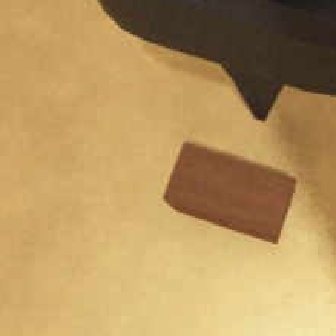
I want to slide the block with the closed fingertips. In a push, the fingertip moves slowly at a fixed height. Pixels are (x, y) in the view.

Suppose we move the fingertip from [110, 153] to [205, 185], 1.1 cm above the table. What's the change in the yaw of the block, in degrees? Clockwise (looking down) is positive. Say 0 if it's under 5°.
0
